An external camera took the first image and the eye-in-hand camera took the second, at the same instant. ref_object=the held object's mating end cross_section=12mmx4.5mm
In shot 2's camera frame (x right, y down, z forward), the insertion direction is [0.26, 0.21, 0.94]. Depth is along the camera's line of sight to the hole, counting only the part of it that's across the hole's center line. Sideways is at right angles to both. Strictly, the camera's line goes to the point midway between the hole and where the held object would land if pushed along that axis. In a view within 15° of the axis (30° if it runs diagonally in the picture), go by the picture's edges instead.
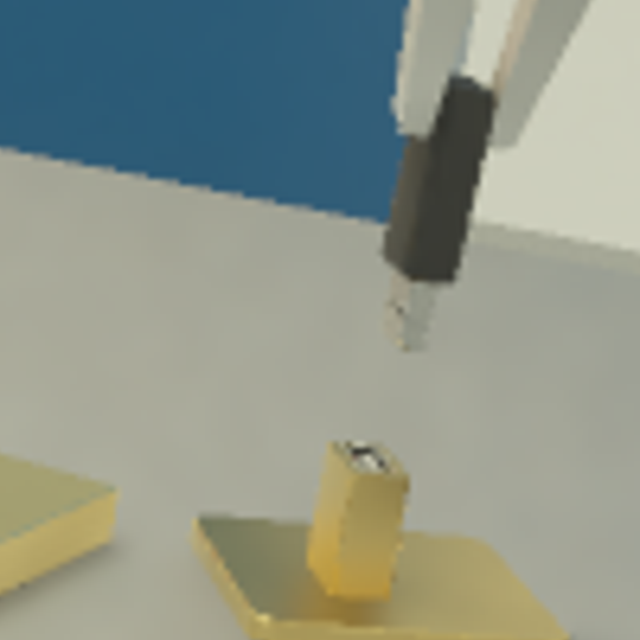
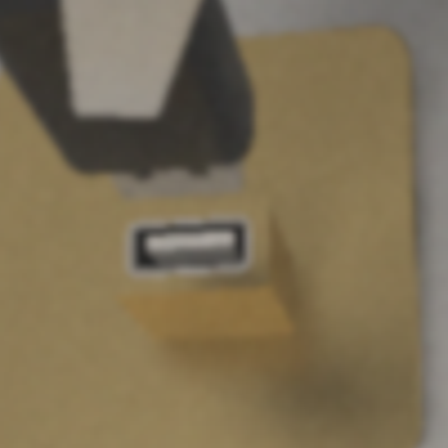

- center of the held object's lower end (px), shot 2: [183, 175]
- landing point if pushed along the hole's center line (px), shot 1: [378, 465]

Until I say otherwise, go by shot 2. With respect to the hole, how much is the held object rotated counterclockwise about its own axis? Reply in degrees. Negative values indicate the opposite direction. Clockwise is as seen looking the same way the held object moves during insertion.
-1
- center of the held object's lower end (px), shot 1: [400, 342]
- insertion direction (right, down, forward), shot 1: [-0.16, 0.93, 0.33]
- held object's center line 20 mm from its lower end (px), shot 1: [428, 223]
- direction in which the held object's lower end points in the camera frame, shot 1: [-0.21, 0.93, 0.32]
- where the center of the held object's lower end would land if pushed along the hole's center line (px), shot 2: [219, 237]
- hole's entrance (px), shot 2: [188, 246]

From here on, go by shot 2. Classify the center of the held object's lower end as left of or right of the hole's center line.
right

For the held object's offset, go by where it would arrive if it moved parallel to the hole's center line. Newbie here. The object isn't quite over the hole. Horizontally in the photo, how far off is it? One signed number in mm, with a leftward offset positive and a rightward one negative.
-3.4 mm
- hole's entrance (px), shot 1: [368, 458]
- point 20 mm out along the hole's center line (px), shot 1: [389, 342]
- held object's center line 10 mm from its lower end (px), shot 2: [163, 135]

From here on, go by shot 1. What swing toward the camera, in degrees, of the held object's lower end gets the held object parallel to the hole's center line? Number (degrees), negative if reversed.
-1

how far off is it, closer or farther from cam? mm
closer, 3.0 mm
